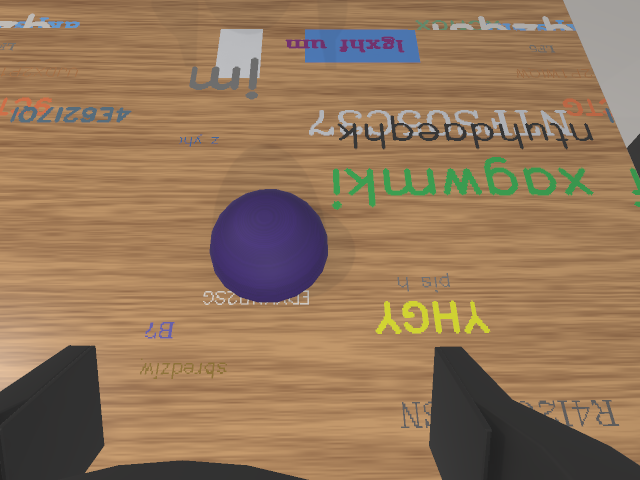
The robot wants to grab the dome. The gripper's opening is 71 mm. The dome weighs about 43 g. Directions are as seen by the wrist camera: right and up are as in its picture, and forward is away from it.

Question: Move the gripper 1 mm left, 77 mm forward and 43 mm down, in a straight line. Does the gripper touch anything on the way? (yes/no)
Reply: no

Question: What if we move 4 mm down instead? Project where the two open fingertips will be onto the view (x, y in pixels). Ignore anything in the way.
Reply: (100, 417) and (431, 417)

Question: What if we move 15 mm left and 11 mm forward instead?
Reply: (62, 380) and (359, 381)

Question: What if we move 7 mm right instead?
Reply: (132, 396) and (463, 397)

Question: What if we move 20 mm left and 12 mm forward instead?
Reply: (39, 379) and (334, 379)

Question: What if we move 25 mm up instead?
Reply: (100, 277) and (431, 279)

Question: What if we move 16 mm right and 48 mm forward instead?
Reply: (223, 345) and (445, 345)

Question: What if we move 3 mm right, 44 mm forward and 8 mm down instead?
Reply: (177, 372) and (405, 373)
